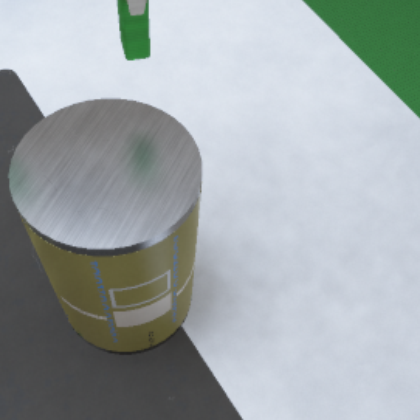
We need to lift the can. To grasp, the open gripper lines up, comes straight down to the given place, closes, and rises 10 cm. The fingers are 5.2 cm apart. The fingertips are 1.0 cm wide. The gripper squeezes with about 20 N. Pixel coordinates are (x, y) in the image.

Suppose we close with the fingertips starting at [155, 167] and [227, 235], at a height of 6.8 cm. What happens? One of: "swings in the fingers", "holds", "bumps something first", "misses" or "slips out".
bumps something first
